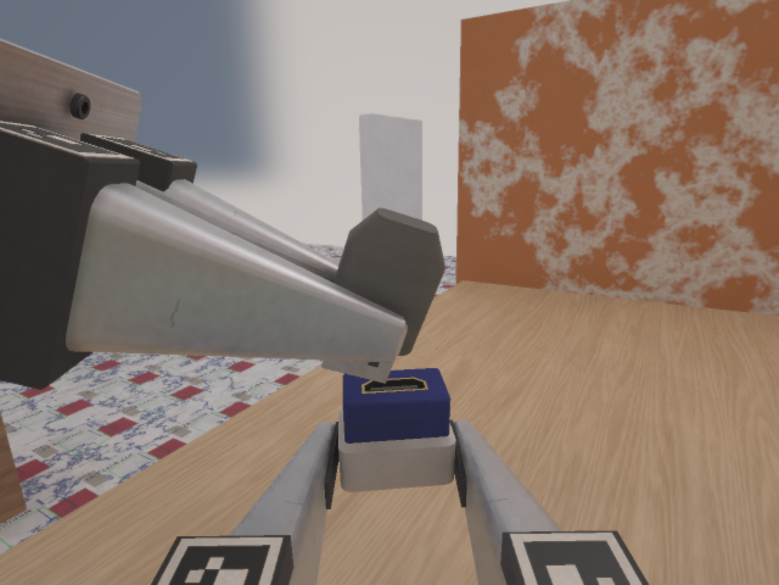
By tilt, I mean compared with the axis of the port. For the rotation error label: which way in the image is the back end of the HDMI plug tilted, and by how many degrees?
Right, 19°

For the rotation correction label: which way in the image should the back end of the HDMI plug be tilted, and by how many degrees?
Left, 19°

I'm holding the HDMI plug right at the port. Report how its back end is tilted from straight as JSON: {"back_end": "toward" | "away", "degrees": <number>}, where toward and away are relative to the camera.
{"back_end": "toward", "degrees": 6}

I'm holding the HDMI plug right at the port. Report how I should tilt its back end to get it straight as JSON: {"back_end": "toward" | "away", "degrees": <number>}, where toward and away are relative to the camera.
{"back_end": "away", "degrees": 6}

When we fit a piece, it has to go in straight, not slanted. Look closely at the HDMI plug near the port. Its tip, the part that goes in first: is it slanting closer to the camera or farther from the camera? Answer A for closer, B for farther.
B

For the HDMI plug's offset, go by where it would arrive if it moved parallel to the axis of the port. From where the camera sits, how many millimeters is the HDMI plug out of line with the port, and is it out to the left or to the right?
9 mm, to the left

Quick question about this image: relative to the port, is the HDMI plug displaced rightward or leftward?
It's displaced leftward.

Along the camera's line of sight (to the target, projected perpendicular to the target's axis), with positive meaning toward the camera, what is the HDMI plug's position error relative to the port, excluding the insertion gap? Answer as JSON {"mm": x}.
{"mm": 8}

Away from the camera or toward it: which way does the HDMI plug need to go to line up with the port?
away

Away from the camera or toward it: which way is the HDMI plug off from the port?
toward
